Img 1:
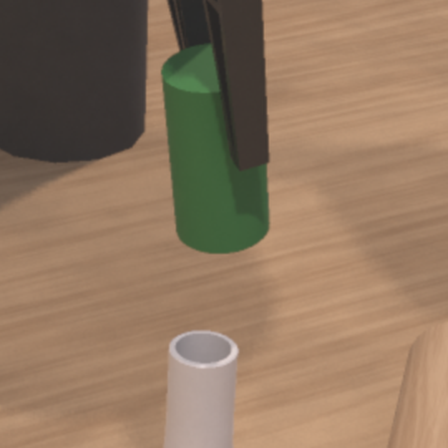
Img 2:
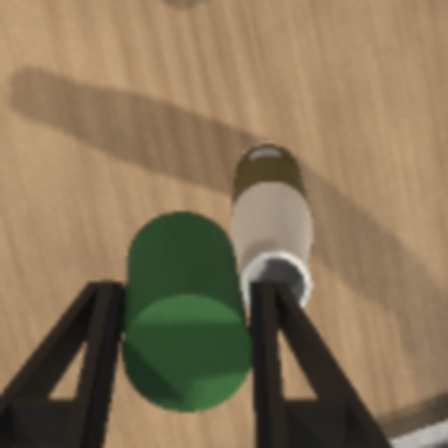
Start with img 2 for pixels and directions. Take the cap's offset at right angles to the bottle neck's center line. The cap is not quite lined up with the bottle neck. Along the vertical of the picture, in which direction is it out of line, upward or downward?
Upward
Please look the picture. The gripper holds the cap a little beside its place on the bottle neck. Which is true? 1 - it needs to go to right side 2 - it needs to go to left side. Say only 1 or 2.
1
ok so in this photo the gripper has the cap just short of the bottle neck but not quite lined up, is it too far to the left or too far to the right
too far to the left
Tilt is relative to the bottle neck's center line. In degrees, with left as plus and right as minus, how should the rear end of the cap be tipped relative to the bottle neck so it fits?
+4.6°
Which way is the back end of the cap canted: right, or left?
It's canted right.
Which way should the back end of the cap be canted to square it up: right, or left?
It should be canted left.
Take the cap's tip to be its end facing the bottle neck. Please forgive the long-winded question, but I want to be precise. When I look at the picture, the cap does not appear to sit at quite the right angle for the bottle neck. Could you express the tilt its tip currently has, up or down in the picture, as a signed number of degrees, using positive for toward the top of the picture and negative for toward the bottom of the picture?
+8.0°
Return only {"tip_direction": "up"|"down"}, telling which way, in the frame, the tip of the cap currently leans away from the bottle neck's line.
{"tip_direction": "up"}
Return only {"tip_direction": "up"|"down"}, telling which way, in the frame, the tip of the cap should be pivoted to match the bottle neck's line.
{"tip_direction": "down"}
